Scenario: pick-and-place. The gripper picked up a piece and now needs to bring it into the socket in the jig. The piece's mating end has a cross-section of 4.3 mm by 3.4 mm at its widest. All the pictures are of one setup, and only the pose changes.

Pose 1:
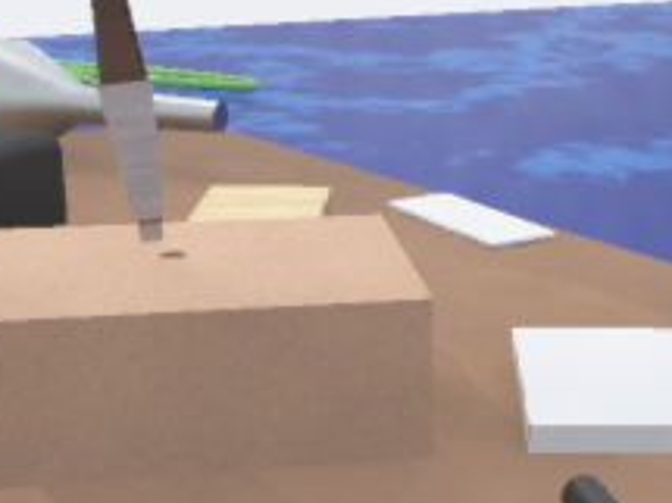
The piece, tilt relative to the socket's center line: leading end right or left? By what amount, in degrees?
Right, 6 degrees
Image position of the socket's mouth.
(172, 255)
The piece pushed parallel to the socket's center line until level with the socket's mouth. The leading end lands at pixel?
(154, 258)
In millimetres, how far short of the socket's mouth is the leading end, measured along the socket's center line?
3.3 mm

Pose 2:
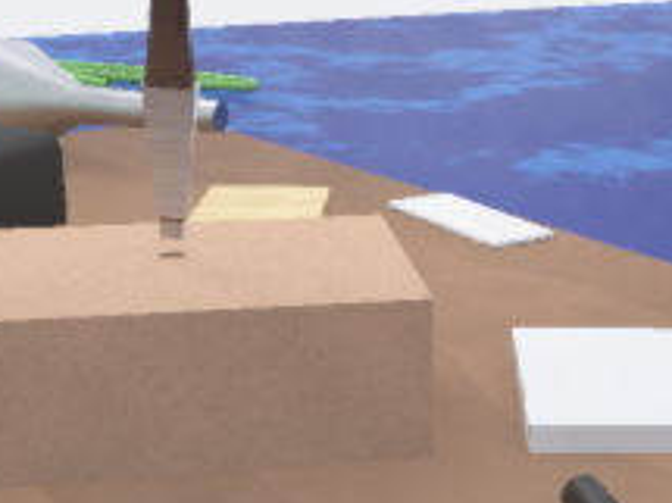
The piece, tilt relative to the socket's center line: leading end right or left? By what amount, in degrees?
Left, 3 degrees
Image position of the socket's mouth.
(172, 255)
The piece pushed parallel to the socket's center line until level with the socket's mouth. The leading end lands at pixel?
(172, 251)
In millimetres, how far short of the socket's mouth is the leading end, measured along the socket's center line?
2.6 mm

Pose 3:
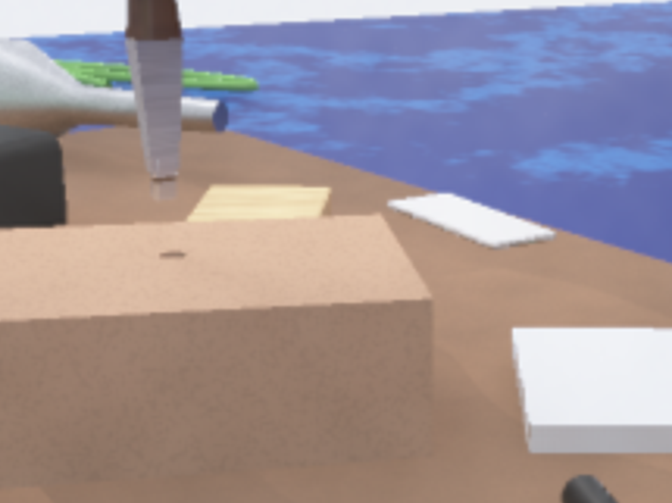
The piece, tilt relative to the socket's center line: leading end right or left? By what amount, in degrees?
0 degrees
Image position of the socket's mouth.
(172, 255)
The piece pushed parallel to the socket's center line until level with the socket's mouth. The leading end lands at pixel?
(168, 250)
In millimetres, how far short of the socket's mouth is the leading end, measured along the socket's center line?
9.4 mm
